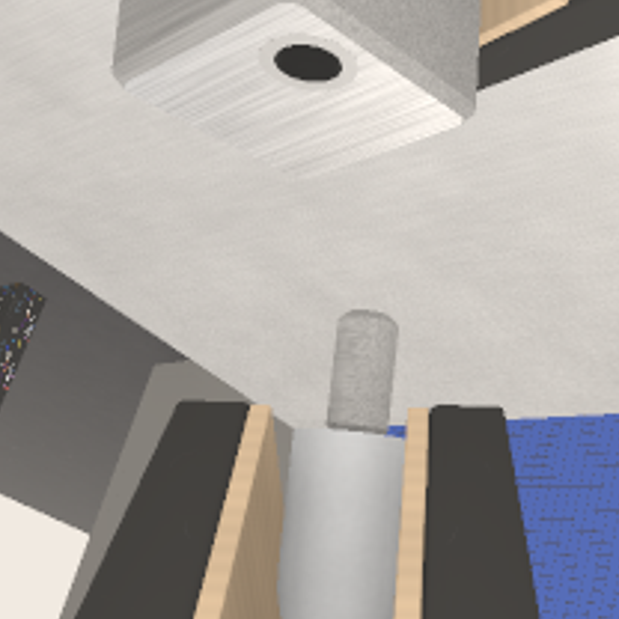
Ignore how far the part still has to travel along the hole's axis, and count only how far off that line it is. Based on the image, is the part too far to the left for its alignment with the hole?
No

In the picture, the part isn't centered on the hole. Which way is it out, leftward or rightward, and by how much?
Rightward, 7.1 mm

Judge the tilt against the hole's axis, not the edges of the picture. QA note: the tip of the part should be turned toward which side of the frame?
Left

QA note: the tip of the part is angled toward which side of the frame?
Right

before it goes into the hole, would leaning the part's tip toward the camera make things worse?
yes

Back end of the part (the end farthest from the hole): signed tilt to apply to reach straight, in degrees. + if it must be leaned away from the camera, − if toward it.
-6°

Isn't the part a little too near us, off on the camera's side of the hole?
No
